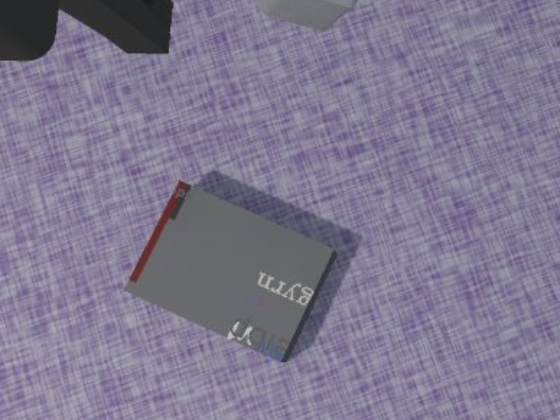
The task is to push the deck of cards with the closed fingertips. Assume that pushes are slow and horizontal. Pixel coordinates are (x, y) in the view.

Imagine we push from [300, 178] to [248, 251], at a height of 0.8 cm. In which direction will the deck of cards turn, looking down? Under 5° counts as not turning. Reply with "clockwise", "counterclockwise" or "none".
none
